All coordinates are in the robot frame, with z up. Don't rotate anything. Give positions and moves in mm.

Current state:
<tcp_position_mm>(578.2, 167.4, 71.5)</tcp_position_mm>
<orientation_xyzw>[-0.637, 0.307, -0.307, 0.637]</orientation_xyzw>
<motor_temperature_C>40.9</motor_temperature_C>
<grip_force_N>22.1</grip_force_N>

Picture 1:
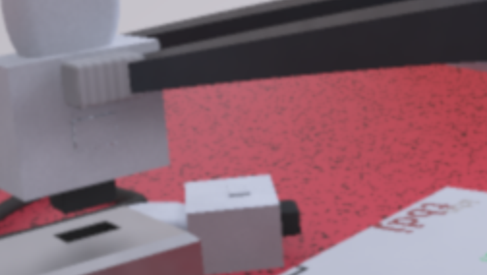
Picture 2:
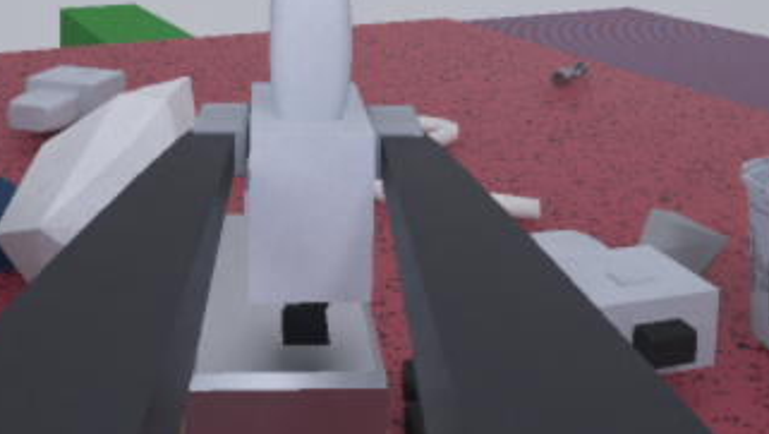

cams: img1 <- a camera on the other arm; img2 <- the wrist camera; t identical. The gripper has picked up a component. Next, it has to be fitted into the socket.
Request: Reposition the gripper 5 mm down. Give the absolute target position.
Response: (578.2, 167.4, 66.5)
